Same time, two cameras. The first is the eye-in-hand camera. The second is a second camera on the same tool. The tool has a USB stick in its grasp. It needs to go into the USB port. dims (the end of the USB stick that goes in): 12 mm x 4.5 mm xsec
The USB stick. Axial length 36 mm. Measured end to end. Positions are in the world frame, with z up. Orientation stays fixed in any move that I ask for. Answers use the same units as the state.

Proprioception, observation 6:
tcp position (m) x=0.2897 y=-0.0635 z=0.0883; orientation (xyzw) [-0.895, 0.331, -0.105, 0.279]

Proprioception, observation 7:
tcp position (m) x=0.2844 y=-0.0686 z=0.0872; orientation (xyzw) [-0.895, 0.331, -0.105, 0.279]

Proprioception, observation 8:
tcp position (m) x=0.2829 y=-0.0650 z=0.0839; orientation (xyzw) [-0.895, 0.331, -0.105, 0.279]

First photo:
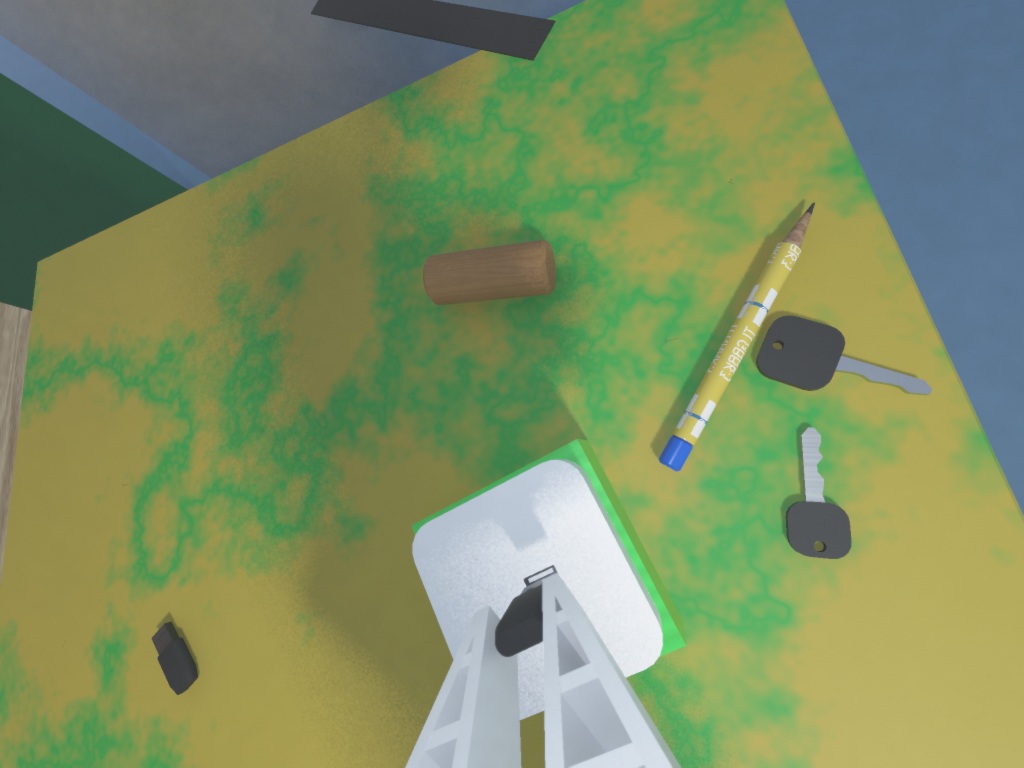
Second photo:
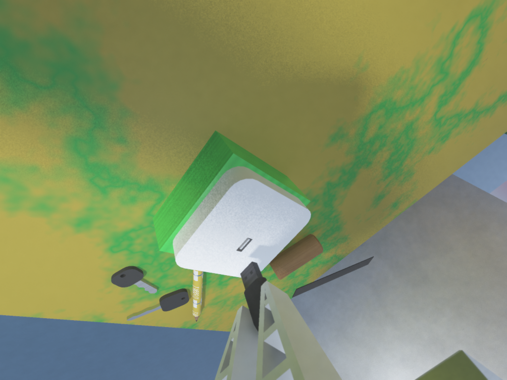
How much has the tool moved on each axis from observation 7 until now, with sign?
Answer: x=-0.0015 y=0.0036 z=-0.0033
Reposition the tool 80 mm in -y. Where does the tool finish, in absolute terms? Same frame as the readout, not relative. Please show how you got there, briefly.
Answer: Now at x=0.2829 y=-0.0650 z=0.0839
Move by x=0.0000 y=-0.0800 z=0.0000
x: 0.2829 + 0.0000 = 0.2829
y: -0.0650 - 0.0800 = -0.1450
z: 0.0839 + 0.0000 = 0.0839
=> x=0.2829 y=-0.1450 z=0.0839
